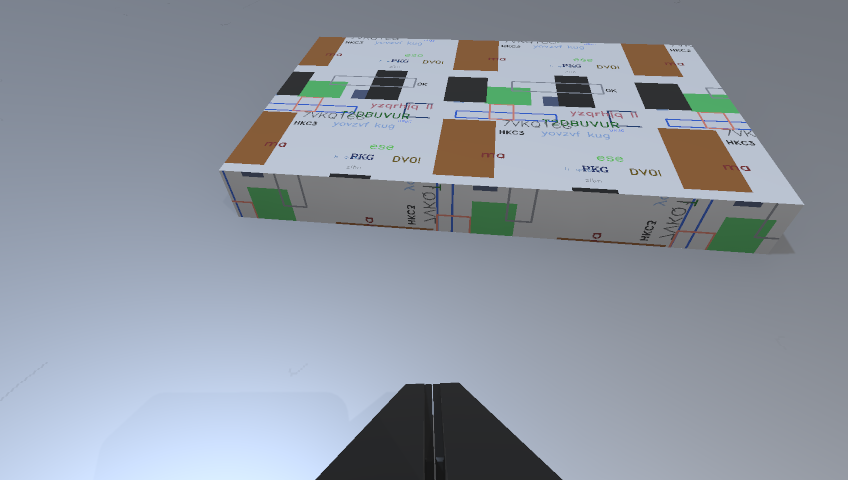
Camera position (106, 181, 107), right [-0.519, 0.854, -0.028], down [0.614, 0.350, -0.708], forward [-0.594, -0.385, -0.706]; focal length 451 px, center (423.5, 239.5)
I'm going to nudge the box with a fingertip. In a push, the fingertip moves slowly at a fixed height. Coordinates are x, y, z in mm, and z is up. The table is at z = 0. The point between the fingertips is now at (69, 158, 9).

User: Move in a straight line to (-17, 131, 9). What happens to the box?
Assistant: It slides along with almost no turn.

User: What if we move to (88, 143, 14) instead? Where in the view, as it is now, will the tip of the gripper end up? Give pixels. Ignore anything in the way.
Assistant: (322, 439)

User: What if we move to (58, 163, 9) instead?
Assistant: (477, 384)

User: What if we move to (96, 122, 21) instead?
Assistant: (209, 406)

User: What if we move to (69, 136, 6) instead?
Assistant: (357, 374)

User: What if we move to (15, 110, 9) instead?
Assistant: (392, 206)
